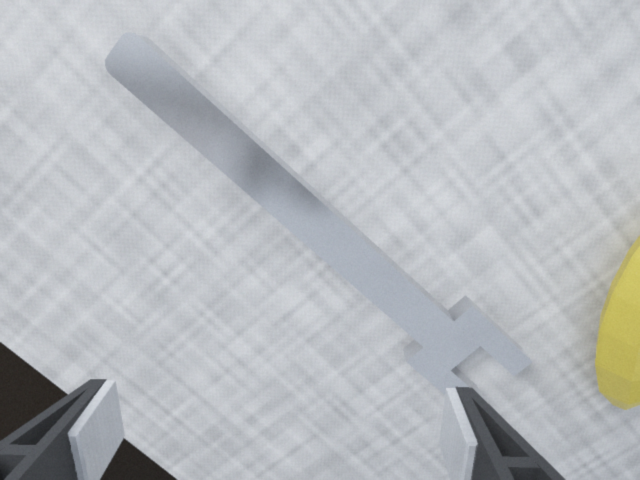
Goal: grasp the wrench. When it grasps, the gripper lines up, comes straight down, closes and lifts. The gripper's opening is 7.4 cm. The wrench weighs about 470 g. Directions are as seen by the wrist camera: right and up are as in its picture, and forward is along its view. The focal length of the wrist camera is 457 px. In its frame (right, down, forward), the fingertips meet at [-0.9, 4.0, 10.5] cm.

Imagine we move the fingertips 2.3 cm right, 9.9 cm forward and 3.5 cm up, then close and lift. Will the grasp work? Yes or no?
No
